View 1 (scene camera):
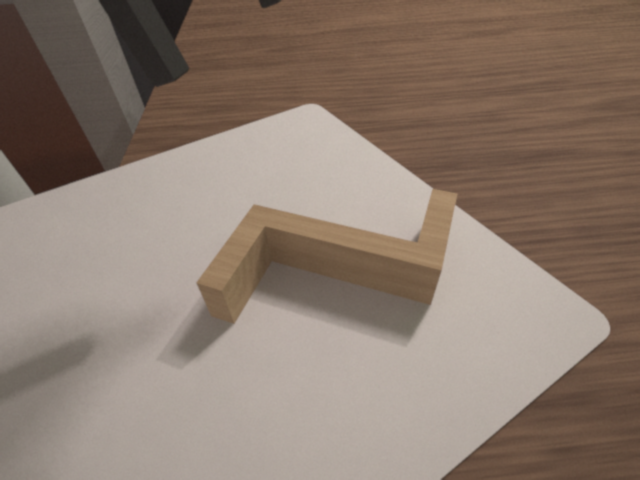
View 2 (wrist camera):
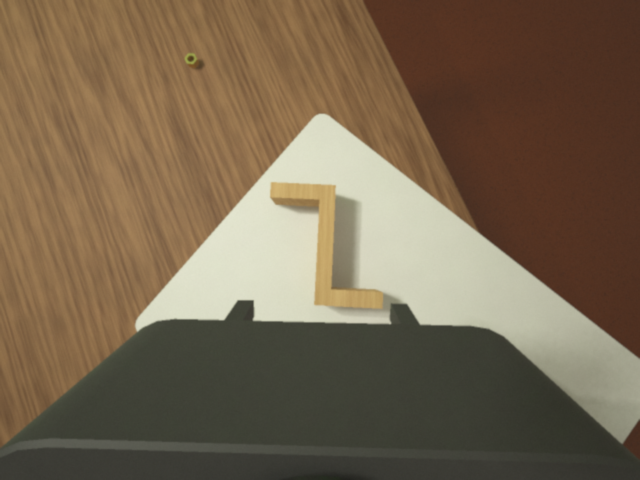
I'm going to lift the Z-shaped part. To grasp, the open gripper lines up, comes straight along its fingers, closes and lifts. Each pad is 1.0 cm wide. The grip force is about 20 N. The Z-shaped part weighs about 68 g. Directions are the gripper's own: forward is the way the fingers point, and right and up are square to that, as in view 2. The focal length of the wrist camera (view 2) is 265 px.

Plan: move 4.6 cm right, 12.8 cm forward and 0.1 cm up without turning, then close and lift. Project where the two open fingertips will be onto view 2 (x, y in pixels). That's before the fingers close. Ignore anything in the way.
(329, 247) and (404, 248)

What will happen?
A finger hits the Z-shaped part on the way in.

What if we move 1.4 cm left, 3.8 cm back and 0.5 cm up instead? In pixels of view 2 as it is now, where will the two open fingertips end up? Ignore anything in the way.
(198, 338) and (378, 343)

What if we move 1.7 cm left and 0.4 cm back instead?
(222, 310) and (360, 313)

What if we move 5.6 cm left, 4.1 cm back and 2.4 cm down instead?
(110, 397) and (282, 402)

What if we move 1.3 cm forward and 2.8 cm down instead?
(261, 336) and (381, 339)

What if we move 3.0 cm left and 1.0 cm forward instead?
(210, 298) and (336, 301)

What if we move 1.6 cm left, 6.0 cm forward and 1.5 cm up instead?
(252, 252) and (352, 254)

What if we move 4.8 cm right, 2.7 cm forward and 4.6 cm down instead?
(334, 349) and (443, 351)

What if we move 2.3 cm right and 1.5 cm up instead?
(293, 284) and (432, 288)
